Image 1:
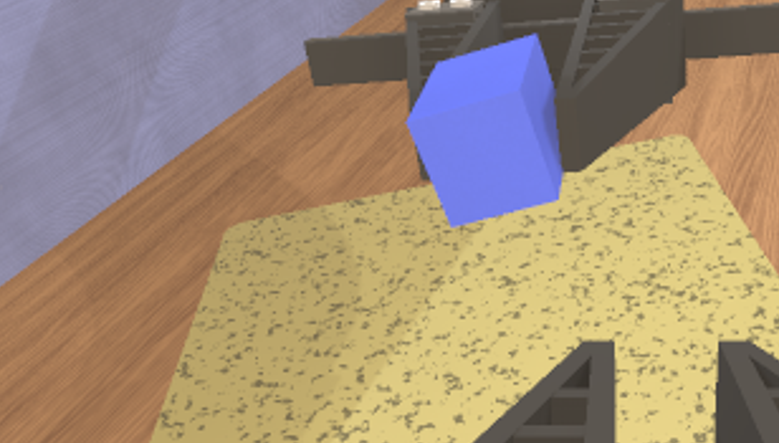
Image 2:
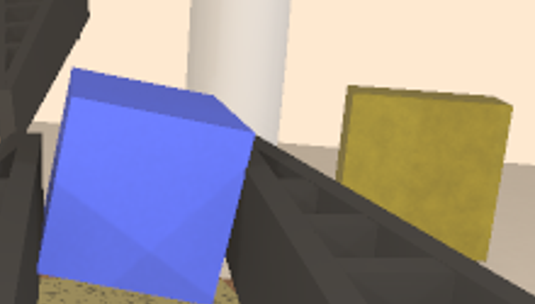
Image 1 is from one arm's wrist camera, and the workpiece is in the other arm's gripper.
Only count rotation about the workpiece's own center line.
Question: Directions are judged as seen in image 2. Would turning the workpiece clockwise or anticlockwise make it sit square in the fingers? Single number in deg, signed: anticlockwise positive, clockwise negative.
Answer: +11
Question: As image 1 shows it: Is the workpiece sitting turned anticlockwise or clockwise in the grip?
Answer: Anticlockwise
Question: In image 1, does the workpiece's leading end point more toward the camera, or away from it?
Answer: Toward
